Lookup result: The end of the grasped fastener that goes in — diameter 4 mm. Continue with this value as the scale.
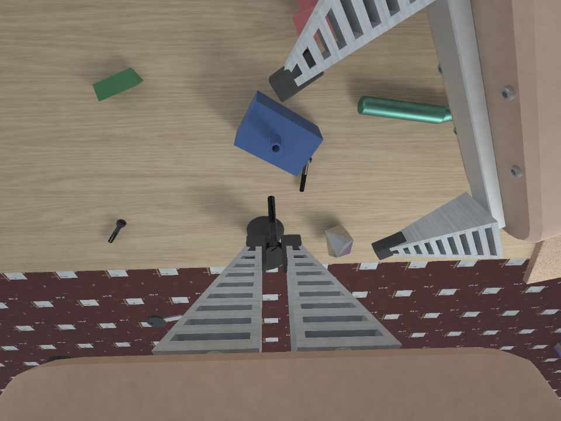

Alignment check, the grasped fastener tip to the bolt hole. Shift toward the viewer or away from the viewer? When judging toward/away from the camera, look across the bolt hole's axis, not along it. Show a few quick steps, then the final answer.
Tip at x=271, y=197, bolt hole at x=275, y=148
Gap along the axis ≈ 29.5 mm
Pushed straight in, it lands at x=270, y=170
Its miss has a component of 21.2 px away from the viewer
Scale that way ≈ 1.46 px/mm
Offset = 21.2 / 1.46 = 14.5 mm
Answer: Toward

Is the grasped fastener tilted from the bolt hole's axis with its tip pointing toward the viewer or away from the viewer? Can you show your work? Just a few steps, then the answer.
Tip at x=271, y=197
30 mm back along its center line: x=273, y=248
If it were straight, that would be at x=272, y=236
The difference has a component of 15.8 px away from the viewer
At about 1.49 px/mm, that's 15.8 / 1.49 = 10.6 mm
Its tail end leans asin(10.6 / 30) = 21° that way, so its tip points toward the viewer
Answer: Toward

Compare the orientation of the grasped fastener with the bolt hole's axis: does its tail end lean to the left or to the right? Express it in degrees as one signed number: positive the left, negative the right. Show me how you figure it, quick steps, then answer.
Tip at x=271, y=197
30 mm back along its center line: x=273, y=248
If it were straight, that would be at x=272, y=236
The difference has a component of 0.9 px to the right
At about 2.11 px/mm, that's 0.9 / 2.11 = 0.4 mm
Its tail end leans asin(0.4 / 30) = 1° that way, so its tip points to the left
Answer: -1
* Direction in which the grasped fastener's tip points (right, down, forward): [-0.05, -0.86, 0.51]
